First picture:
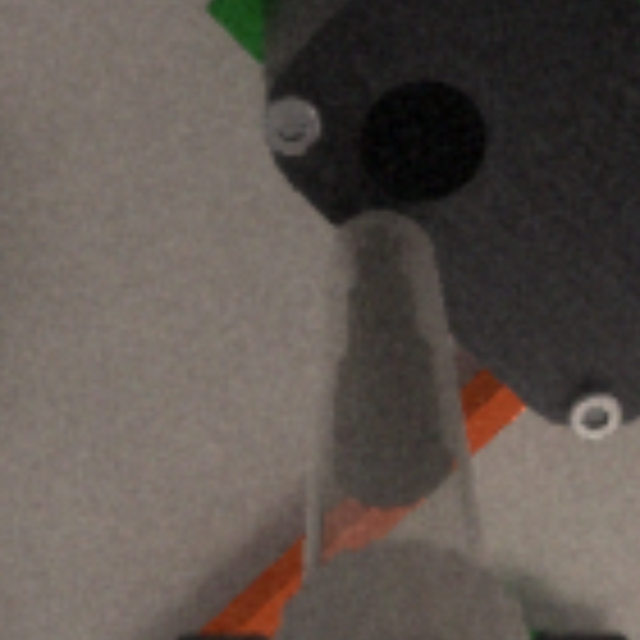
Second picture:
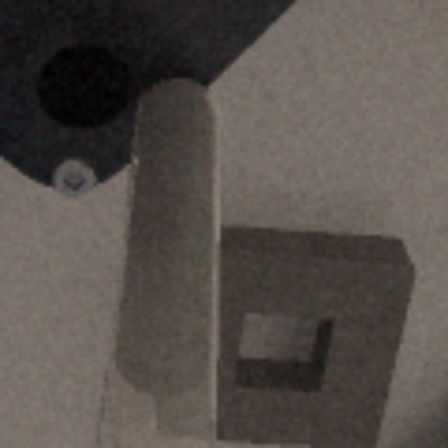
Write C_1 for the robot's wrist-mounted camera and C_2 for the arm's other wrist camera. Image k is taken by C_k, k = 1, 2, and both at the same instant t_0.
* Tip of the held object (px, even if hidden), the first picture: (379, 262)
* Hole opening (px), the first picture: (423, 142)
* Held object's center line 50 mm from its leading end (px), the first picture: (387, 412)
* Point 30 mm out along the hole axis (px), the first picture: (452, 242)
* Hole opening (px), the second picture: (84, 87)
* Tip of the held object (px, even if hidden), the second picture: (179, 112)
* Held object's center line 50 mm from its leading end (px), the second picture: (164, 314)
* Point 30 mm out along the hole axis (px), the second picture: (91, 182)
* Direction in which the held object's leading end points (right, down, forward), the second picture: [0.12, -0.45, 0.88]
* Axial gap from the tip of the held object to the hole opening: 1 mm
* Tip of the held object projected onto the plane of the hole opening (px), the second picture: (178, 109)
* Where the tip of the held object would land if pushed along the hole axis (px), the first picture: (379, 259)
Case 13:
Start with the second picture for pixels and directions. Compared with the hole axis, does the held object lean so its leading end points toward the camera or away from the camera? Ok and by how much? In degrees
Toward, 2.9°
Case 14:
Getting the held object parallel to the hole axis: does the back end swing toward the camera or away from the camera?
Toward
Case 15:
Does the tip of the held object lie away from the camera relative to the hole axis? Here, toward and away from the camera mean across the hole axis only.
Yes
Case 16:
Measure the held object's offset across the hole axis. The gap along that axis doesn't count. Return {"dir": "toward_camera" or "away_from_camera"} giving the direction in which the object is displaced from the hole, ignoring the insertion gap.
{"dir": "away_from_camera"}
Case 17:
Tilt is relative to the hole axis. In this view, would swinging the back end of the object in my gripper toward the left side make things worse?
Yes
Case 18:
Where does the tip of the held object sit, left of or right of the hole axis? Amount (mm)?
Right, 14 mm
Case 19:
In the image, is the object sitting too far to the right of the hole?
Yes
